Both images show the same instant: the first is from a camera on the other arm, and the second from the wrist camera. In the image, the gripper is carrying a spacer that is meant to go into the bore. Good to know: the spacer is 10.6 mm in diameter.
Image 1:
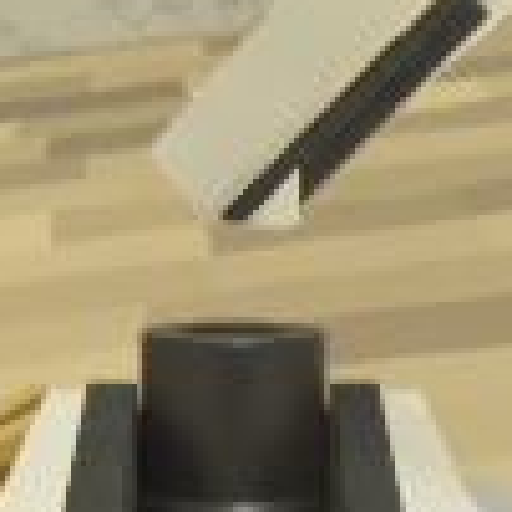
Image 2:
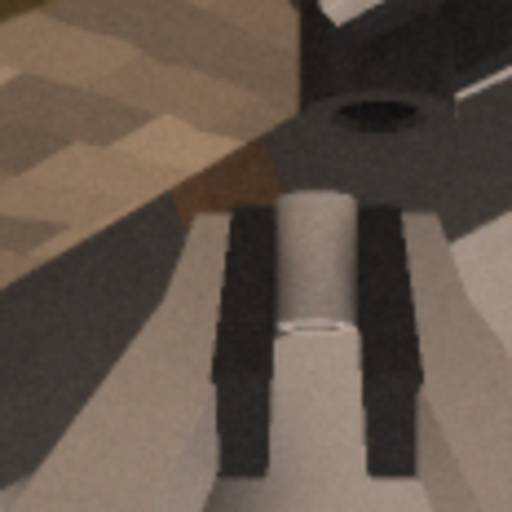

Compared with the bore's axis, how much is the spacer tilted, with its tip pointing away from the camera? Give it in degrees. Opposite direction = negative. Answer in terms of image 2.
-0.9
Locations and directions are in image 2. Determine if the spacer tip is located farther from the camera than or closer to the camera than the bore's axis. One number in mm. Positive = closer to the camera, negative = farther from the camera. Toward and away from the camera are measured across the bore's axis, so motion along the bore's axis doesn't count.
-0.2
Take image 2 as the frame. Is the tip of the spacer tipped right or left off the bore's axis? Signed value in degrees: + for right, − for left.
0.4
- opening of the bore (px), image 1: [233, 329]
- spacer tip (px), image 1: [255, 226]
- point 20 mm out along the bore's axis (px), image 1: [233, 153]
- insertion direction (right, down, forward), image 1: [0.00, 1.00, -0.08]
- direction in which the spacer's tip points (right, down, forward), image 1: [0.01, 1.00, -0.09]
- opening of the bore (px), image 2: [378, 117]
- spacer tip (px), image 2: [316, 201]
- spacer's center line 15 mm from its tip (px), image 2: [316, 318]
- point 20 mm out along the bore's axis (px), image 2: [382, 266]
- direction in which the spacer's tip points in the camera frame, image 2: [0.01, -0.90, 0.44]
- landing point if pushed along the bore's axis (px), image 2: [316, 118]
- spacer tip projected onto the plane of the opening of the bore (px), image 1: [255, 322]
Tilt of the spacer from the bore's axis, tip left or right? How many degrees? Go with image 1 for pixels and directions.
right, 0.7°
